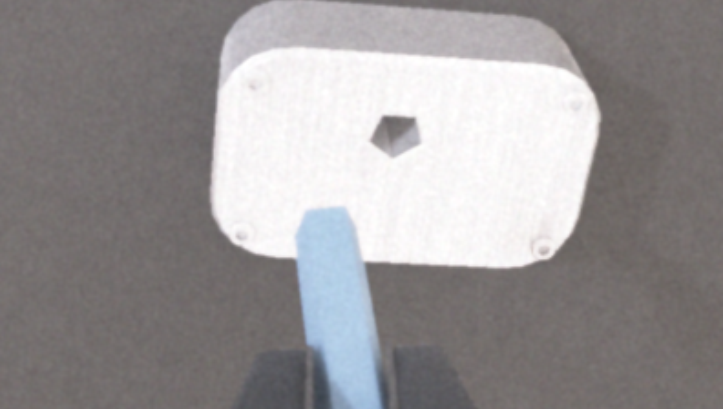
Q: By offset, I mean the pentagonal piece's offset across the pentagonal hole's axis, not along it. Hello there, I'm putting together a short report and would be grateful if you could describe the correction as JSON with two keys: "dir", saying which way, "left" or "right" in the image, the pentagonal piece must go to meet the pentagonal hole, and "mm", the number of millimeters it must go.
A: {"dir": "right", "mm": 11.6}
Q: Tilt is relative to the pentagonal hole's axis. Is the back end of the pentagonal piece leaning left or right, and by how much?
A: Right, 2°
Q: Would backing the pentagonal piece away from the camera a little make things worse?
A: No
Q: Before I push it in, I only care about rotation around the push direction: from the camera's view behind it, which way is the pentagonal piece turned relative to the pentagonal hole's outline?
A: Counterclockwise
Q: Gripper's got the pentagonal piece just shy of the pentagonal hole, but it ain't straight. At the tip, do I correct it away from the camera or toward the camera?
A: Away
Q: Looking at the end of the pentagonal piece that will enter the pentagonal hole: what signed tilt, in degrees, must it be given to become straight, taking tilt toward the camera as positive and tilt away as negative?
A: -14°
